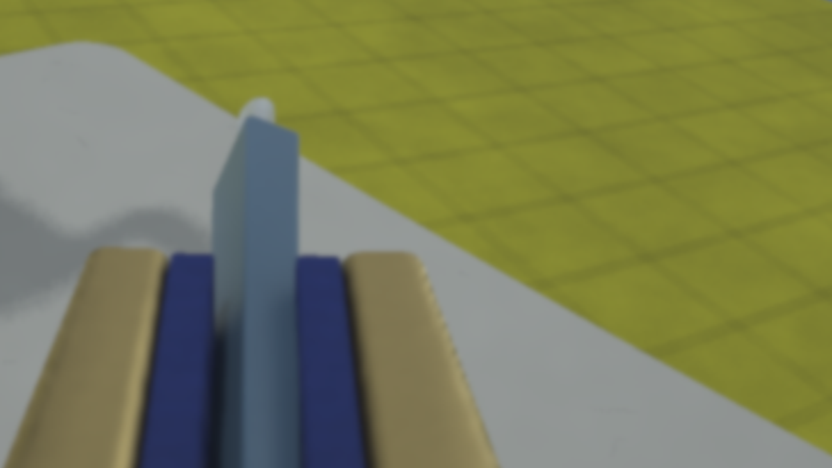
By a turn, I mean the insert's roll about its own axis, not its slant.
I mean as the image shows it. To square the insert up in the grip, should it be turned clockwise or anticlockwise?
anticlockwise

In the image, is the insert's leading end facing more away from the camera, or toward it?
away

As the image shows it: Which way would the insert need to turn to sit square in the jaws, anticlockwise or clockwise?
anticlockwise
